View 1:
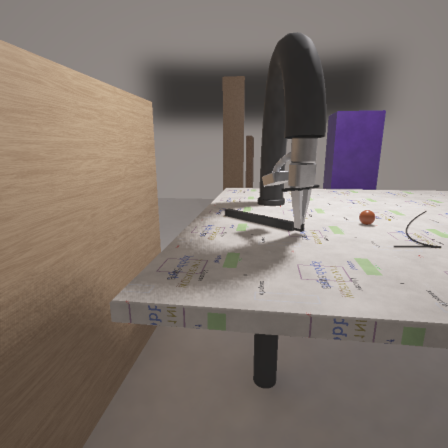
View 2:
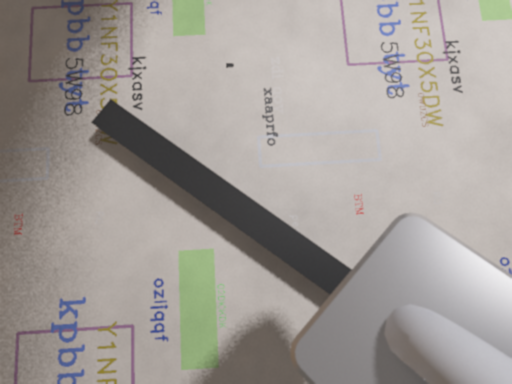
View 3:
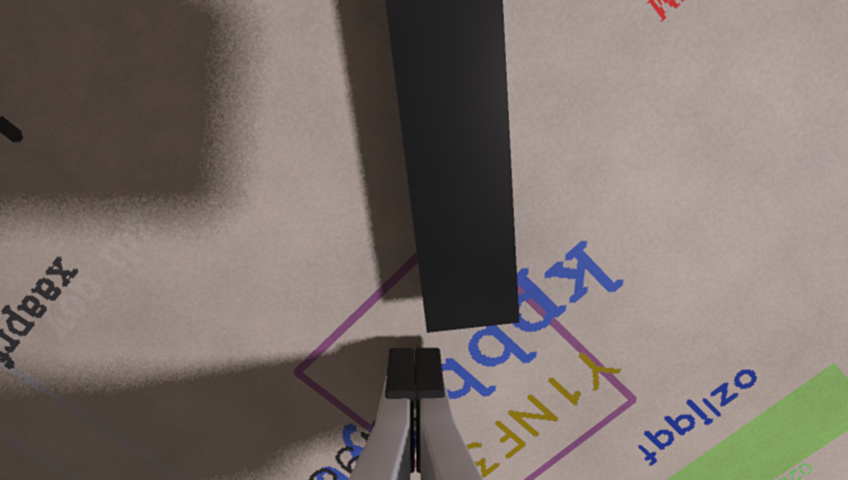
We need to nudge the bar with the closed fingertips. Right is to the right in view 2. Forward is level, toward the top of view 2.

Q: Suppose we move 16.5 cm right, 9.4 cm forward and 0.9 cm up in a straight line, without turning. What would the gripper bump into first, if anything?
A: The ball
